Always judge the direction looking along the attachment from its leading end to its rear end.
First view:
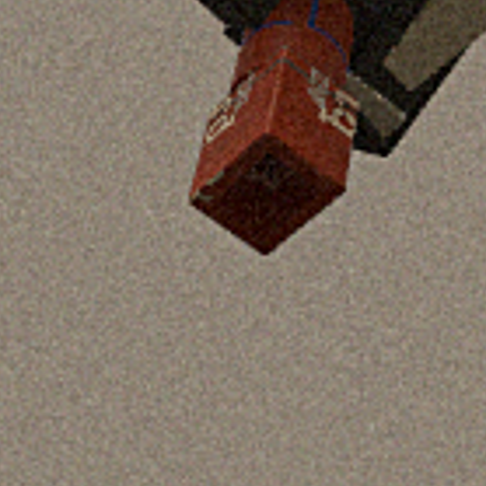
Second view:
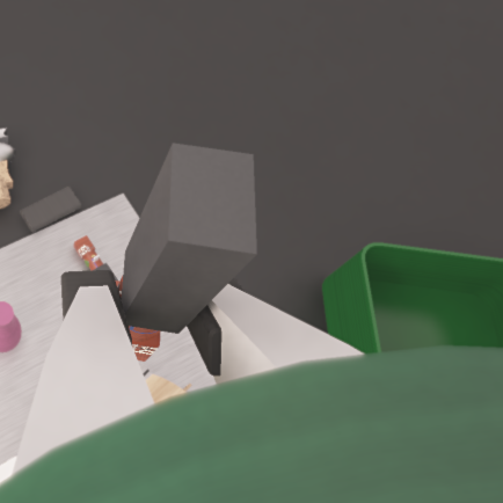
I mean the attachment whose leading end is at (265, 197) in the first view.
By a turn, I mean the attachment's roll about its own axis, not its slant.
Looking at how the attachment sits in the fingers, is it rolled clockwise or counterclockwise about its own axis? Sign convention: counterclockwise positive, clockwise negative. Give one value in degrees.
10.6
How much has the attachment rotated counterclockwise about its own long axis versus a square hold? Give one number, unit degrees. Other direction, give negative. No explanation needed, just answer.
10.6
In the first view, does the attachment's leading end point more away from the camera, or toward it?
toward
